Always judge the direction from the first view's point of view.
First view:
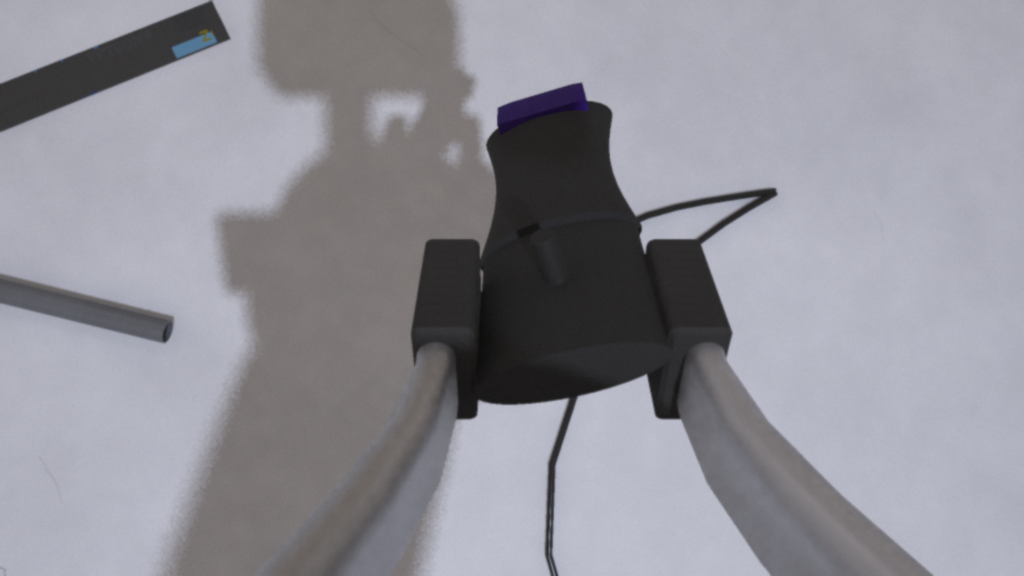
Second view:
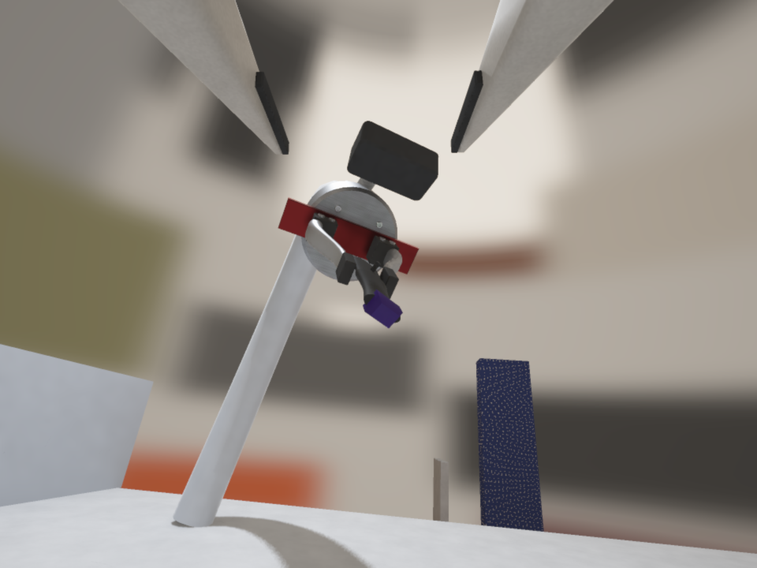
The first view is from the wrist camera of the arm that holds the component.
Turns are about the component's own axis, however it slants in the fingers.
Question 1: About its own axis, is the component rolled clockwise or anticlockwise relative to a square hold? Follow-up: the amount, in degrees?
17° anticlockwise
